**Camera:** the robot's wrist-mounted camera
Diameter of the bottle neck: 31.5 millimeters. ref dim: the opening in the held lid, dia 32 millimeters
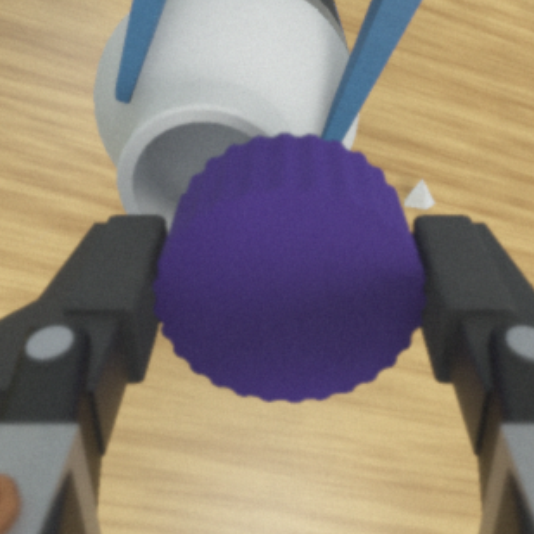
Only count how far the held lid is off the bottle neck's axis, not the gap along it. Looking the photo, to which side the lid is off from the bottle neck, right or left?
Right

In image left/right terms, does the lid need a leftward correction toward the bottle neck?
Yes

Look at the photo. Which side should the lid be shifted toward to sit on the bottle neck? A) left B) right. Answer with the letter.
A
